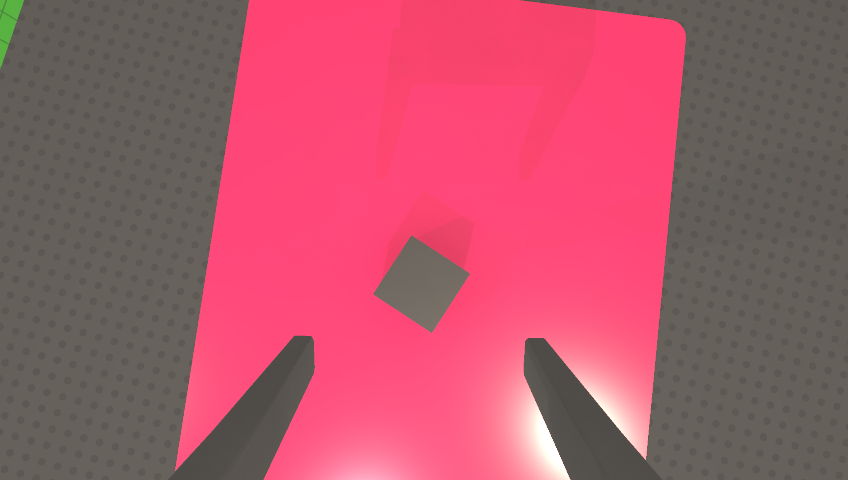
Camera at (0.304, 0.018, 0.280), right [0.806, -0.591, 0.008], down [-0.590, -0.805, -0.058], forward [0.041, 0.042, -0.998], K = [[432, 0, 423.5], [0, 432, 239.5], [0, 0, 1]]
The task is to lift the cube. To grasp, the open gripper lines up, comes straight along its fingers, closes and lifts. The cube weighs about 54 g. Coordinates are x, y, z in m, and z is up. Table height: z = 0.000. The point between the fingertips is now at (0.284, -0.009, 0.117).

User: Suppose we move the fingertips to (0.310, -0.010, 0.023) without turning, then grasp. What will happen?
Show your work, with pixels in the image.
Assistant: Open fingertips: (391, 295) and (522, 296)
Their height above the table: 0.023 m
Way in: a finger hits the cube at (388, 304).
Answer: A finger hits the cube on the way in.

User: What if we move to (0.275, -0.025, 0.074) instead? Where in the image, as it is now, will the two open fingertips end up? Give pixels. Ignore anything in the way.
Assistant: (341, 373) and (507, 375)

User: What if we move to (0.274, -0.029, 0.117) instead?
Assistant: (325, 414) and (537, 415)
